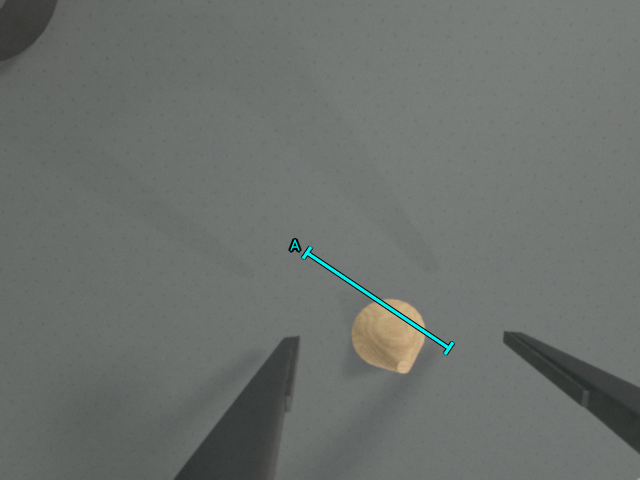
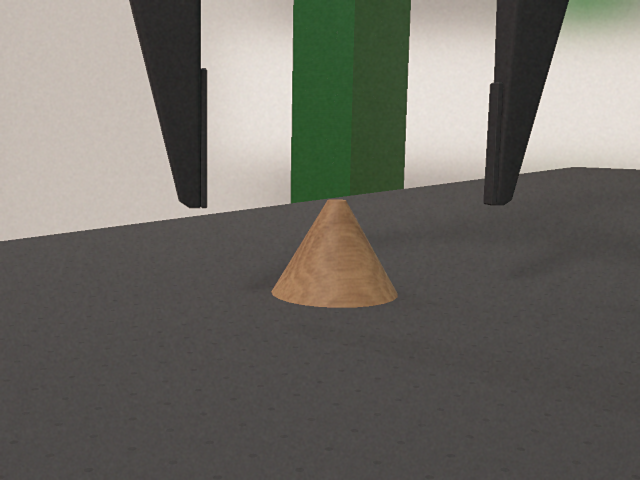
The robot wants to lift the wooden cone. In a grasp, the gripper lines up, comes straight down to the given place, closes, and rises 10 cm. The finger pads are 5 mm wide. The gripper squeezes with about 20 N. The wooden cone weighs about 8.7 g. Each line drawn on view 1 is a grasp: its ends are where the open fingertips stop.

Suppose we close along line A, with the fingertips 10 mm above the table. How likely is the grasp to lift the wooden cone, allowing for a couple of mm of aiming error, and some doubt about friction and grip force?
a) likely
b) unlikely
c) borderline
b

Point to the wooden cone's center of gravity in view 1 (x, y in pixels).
(392, 342)
